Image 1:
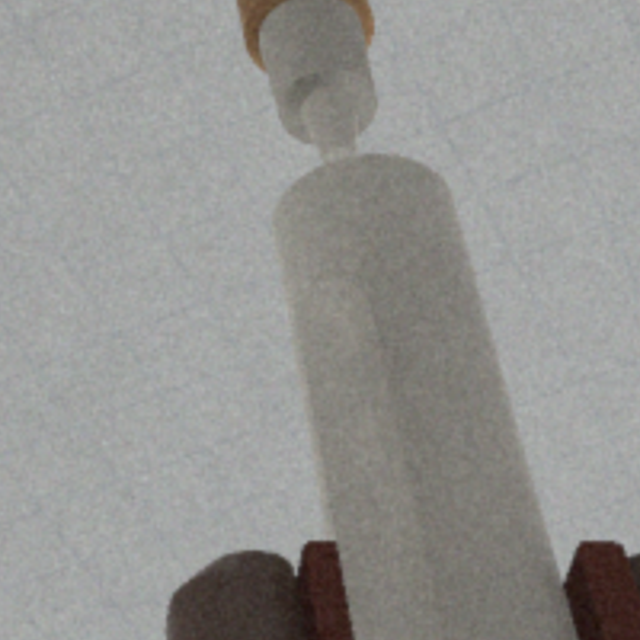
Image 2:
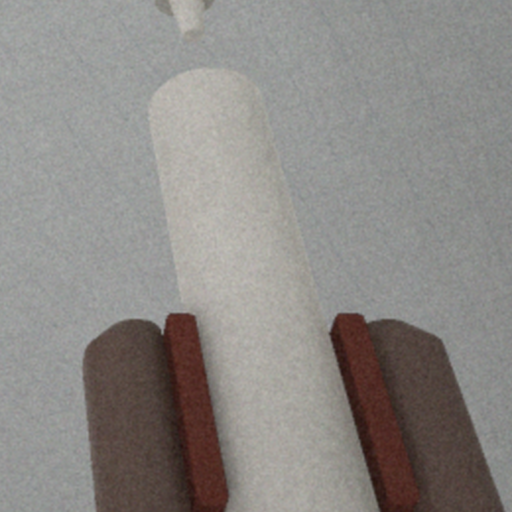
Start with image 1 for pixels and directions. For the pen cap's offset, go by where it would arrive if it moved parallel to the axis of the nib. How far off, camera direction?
2 mm too close to the camera.
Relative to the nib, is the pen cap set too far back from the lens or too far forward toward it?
Too far forward toward the lens, 2 mm.
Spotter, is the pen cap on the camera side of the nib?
Yes
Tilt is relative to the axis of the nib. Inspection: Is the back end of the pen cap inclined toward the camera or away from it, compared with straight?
The back end is inclined 6° away from the camera.
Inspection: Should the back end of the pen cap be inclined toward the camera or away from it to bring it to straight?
The back end should be inclined 6° toward the camera.
